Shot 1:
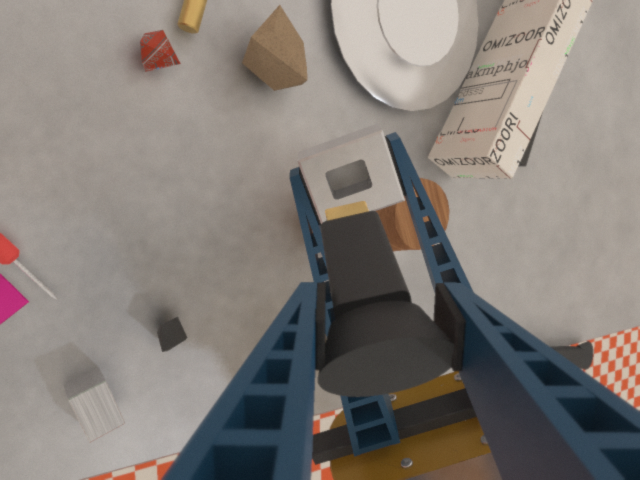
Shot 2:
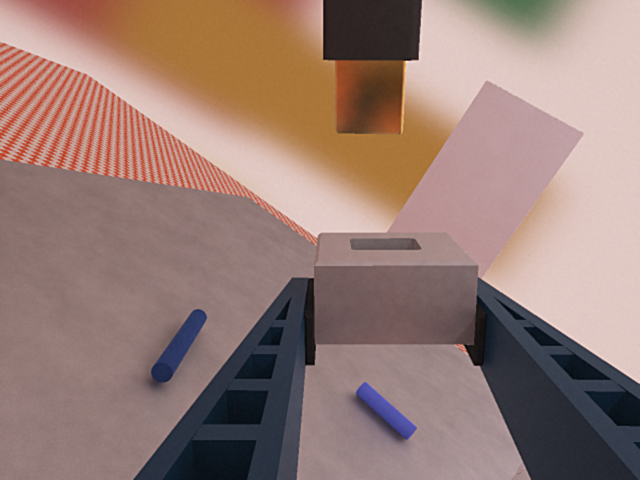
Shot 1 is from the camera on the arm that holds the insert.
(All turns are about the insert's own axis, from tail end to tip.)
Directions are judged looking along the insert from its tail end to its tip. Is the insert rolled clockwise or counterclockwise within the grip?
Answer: counterclockwise

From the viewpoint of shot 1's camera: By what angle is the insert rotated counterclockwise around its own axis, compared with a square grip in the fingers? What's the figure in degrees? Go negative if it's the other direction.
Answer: +12

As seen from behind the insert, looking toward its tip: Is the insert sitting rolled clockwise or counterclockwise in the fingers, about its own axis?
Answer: counterclockwise
